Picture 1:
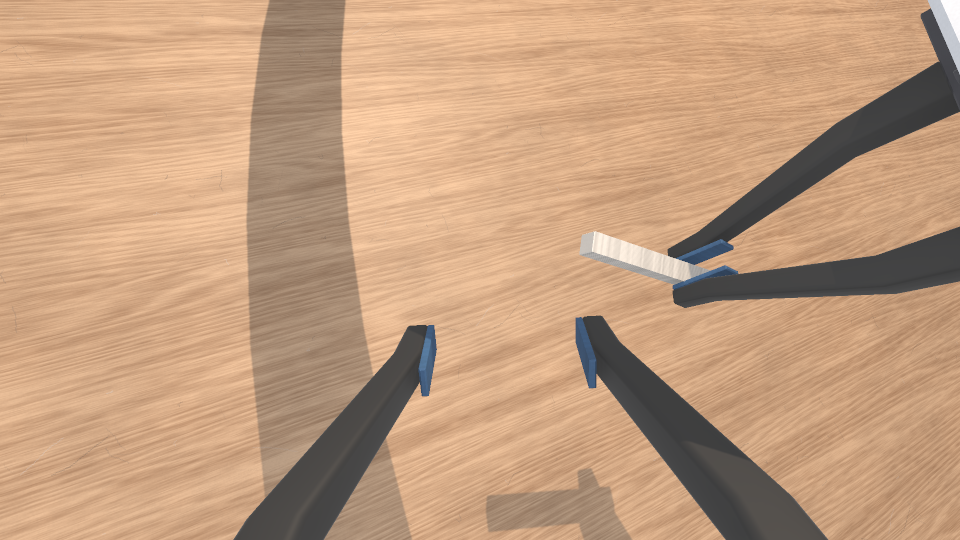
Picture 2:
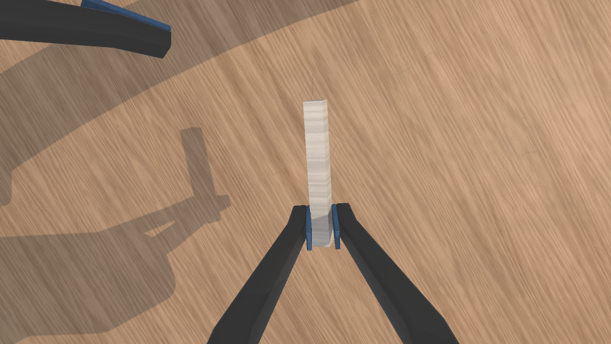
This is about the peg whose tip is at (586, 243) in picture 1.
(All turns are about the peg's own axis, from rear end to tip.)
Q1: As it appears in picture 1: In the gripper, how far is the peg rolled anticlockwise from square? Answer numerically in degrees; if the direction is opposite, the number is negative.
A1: -16
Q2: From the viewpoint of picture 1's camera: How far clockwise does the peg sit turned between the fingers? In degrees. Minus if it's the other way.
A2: +16
